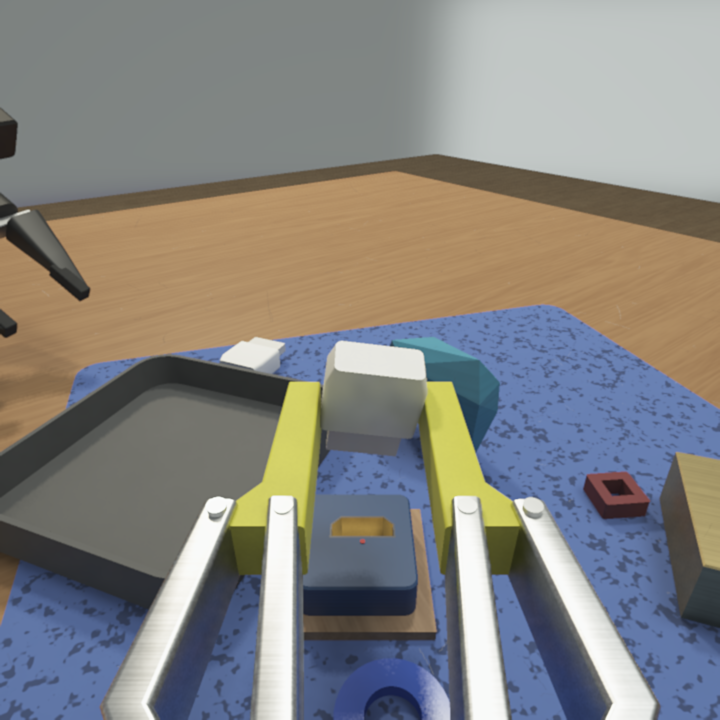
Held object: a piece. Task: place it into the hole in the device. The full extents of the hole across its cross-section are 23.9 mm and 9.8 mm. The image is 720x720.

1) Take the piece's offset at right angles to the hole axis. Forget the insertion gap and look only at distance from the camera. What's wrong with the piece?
Too close to the camera.

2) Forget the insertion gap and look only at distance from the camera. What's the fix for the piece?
Move it away from the camera.

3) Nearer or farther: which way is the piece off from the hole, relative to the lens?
Nearer

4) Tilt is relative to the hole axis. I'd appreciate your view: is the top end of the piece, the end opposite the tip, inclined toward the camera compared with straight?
Yes

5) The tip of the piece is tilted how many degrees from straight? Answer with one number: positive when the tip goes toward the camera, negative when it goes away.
-15°

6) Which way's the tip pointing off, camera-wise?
Away from the camera.

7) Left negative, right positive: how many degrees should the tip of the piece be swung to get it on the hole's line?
8°

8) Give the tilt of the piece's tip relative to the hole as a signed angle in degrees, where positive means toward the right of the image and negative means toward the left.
-8°
